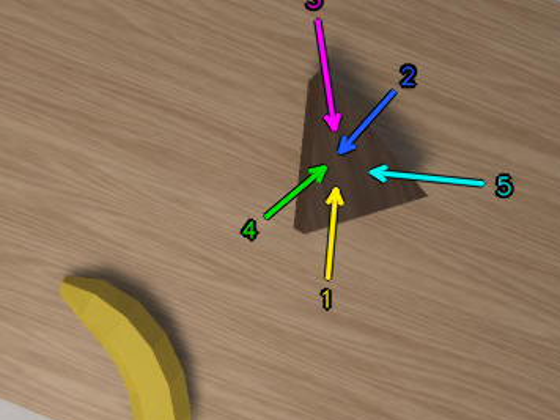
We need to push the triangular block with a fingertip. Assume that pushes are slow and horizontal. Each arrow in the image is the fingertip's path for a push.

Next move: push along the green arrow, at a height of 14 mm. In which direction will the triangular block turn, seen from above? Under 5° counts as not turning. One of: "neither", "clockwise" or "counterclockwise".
neither
